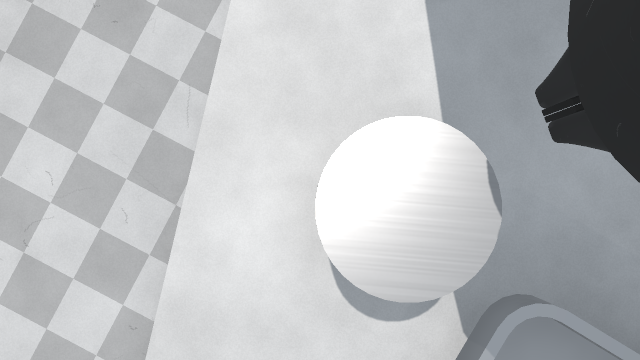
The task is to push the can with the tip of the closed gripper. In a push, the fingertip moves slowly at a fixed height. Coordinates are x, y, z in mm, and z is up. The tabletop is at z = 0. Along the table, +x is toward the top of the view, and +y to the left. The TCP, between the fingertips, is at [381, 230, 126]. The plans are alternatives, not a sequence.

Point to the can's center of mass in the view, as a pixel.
[385, 207]

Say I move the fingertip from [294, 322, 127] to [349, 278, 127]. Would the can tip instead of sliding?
Yes.

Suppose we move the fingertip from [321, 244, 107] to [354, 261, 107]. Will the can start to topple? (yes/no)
yes

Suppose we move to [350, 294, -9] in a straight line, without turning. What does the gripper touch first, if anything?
The can

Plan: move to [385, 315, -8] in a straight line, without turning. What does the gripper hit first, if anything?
The can

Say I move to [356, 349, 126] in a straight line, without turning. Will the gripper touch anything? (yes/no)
yes
